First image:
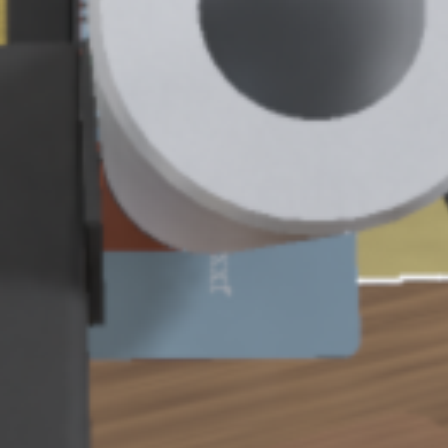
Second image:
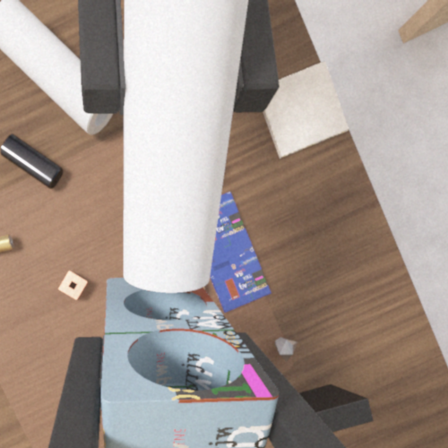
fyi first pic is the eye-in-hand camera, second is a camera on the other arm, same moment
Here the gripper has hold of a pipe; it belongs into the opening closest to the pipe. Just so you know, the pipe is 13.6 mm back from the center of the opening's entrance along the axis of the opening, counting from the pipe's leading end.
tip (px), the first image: [211, 142]
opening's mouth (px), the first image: [204, 146]
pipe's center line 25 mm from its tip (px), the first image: [222, 126]
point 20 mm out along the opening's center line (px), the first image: [214, 139]
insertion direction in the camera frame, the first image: [-0.04, 0.17, 0.98]
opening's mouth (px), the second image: [164, 302]
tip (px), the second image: [165, 275]
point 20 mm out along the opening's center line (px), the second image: [166, 262]
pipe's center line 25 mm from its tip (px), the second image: [169, 221]
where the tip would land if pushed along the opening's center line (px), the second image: [164, 302]
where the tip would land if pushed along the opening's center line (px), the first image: [204, 146]

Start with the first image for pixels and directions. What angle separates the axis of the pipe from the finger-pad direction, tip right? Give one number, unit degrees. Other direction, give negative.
1

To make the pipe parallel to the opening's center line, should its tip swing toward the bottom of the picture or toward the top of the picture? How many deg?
up, 2 degrees

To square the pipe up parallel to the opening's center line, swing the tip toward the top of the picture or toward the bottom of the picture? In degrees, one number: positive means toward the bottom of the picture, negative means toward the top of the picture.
-2

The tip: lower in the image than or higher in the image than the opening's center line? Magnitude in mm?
0 mm

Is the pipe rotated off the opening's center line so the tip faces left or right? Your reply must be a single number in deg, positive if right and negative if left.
1
